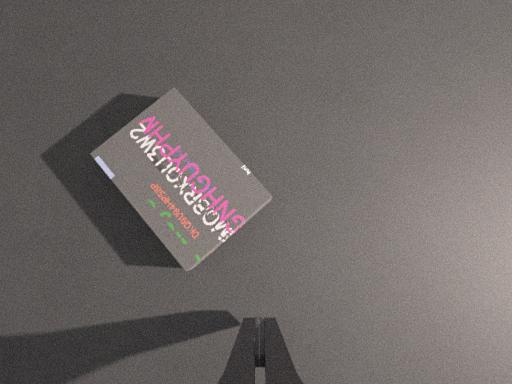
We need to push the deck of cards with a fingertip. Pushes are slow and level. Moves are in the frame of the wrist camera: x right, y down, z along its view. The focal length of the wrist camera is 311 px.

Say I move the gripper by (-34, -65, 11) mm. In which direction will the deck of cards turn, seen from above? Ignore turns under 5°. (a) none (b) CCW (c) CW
a

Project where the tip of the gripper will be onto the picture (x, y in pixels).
(199, 200)

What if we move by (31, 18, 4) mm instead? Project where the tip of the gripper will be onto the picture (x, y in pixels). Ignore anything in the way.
(316, 353)

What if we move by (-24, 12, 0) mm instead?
(214, 345)
